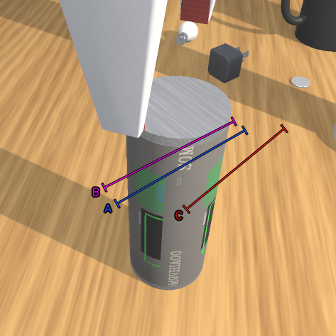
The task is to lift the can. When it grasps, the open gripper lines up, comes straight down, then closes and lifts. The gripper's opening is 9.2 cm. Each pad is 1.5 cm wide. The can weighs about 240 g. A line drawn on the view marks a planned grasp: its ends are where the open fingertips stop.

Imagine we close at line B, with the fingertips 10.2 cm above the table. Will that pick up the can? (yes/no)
yes
